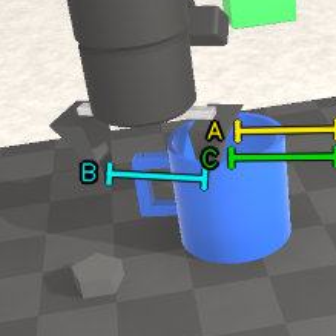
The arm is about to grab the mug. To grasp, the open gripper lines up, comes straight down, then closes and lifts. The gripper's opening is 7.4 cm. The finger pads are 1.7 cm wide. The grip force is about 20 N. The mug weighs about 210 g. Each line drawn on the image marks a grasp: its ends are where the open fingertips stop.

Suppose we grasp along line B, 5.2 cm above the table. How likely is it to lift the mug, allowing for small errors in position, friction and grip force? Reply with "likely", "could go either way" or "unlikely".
likely
